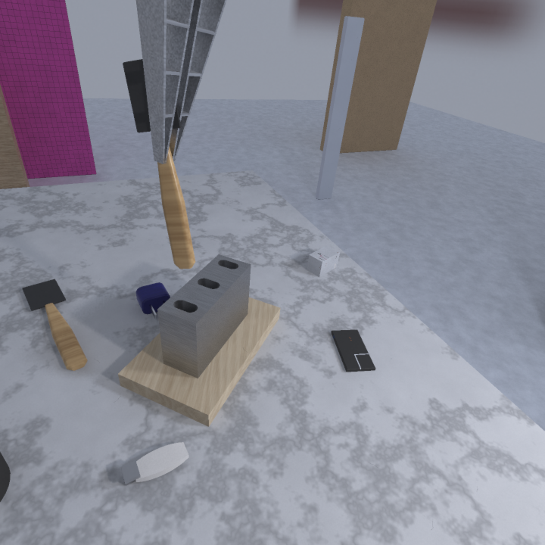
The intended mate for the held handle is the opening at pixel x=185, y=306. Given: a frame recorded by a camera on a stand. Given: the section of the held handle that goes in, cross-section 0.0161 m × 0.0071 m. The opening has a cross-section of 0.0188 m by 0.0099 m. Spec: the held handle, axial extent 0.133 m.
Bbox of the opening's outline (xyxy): [173, 299, 197, 312]
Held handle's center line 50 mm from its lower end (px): [172, 198]
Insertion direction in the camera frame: [-0.09, 0.82, 0.56]
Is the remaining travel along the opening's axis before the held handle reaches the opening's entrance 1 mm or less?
No
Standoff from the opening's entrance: 2.52 cm
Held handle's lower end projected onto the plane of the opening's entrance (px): [187, 295]
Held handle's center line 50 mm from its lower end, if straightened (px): [182, 203]
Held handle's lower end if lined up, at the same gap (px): [183, 277]
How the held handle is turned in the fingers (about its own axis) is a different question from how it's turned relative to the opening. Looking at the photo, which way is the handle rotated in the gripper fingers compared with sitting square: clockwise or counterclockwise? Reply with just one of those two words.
counterclockwise
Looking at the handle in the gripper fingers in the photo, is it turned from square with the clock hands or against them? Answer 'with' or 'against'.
against
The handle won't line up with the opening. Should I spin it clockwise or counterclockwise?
Spin it 10° clockwise.
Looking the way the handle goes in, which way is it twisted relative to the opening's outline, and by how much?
Counterclockwise, 10°
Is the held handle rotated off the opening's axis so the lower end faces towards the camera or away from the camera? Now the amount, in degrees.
Towards, 16°
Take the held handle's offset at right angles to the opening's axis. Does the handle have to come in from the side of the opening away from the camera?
Yes
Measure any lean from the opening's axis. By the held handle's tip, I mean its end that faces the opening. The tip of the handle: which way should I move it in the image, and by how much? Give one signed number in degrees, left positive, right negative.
7°
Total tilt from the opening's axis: 17°
